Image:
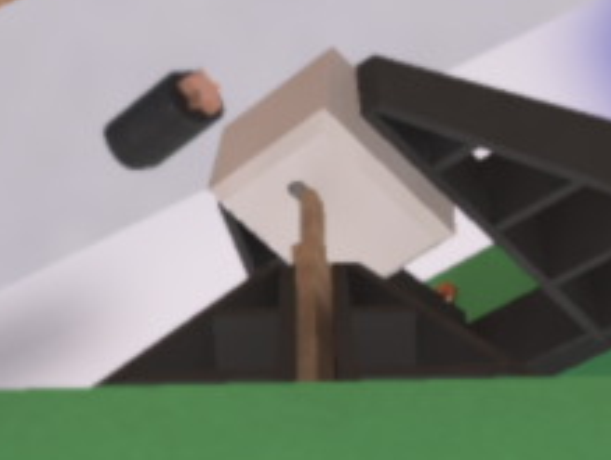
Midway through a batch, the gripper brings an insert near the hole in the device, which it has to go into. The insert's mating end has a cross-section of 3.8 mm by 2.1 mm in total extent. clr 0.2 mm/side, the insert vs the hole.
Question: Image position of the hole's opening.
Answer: (302, 193)
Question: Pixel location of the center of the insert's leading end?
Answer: (312, 200)
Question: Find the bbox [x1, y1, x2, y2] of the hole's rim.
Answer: [287, 180, 317, 205]
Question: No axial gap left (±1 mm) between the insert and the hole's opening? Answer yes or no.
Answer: Yes
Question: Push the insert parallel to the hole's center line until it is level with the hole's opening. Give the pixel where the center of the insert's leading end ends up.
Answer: (312, 197)
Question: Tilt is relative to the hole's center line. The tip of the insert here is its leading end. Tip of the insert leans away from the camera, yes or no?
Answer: Yes
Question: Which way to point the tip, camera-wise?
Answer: Toward the camera.
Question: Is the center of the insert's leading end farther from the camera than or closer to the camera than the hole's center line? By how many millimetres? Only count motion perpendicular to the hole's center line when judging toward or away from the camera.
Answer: 0 mm
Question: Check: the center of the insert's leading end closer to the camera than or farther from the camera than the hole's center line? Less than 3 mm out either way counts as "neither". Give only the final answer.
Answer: neither
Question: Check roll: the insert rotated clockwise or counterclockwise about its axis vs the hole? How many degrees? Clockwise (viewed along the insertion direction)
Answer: Unclear from this view: probably between 25.0° clockwise and 3.0° counterclockwise. A closer look or another angle would help.
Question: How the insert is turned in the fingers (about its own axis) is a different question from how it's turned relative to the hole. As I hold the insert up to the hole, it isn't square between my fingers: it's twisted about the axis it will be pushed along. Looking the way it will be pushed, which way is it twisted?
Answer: Counterclockwise
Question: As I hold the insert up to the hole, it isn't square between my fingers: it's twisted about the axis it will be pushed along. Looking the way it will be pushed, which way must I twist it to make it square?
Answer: Clockwise
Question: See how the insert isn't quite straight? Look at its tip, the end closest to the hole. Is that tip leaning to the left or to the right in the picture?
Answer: Left
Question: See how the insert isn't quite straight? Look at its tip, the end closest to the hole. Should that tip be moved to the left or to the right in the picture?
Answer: Right
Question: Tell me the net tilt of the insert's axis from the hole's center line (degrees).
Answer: 9.9°
